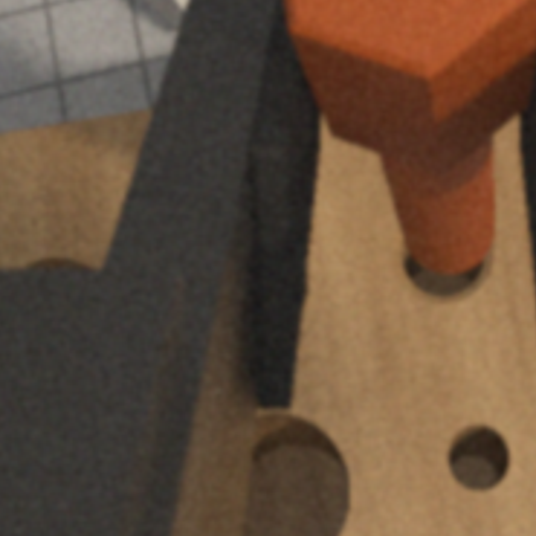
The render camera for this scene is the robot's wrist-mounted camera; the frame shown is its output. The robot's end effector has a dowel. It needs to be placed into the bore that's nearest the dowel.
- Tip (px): (448, 225)
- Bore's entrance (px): (443, 251)
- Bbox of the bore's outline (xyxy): [400, 209, 485, 295]
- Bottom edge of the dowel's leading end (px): (449, 273)
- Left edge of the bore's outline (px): (400, 251)

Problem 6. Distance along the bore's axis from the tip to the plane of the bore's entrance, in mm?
Can't tell exactly when looking along the axis: about 38 to 60 mm. A look from the side would settle it.
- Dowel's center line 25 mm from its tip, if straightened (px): (453, 155)
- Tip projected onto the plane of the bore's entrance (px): (442, 316)

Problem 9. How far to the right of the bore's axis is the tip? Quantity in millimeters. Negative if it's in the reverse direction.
-0.1

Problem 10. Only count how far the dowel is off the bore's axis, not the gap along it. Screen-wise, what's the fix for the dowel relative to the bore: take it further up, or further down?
Take it further up on the screen.

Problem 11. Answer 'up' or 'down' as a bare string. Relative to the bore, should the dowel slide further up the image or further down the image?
up

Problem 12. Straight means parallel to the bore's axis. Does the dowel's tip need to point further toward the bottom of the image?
Yes

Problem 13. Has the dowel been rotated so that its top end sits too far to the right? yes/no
no

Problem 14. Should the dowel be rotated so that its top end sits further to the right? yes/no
yes
